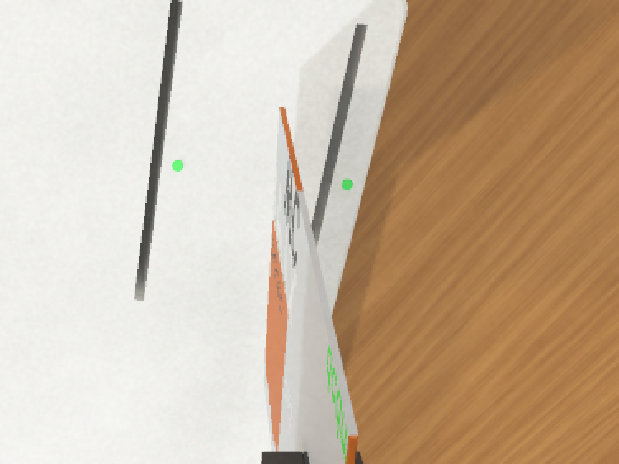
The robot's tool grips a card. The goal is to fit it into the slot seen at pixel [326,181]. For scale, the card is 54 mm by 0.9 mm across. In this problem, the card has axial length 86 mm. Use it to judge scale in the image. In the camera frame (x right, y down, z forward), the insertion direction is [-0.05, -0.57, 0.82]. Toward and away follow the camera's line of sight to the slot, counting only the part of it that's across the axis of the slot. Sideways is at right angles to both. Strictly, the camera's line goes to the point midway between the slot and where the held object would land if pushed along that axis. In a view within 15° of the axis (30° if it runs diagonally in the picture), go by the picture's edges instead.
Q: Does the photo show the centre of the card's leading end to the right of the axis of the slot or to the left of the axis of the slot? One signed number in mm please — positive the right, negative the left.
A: -13.0

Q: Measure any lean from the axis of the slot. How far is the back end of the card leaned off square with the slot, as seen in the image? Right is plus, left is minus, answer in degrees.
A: -3.2°

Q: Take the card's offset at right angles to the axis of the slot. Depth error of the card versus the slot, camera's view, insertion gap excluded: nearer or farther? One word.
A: farther

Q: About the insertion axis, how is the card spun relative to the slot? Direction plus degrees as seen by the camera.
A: CCW 7.8°

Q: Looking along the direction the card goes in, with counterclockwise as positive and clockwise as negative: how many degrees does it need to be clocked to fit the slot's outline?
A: -7.8°

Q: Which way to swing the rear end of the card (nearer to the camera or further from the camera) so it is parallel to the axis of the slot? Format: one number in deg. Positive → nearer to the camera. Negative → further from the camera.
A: +0.7

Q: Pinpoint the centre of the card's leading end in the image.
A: (273, 254)

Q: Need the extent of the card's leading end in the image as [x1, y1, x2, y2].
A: [263, 115, 284, 372]

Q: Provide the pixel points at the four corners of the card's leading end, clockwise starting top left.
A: (278, 115), (284, 115), (268, 372), (263, 372)

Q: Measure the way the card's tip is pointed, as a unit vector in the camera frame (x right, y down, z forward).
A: [0.00, -0.59, 0.81]

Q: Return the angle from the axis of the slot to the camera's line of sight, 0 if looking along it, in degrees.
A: 25.0°

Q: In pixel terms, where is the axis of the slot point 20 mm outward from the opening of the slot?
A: (346, 230)

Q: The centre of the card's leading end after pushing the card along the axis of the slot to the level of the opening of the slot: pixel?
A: (268, 237)

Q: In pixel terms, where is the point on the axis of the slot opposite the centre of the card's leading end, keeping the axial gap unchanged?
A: (333, 197)

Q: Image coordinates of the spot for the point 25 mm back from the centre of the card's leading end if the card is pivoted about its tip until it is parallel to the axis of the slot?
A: (292, 325)
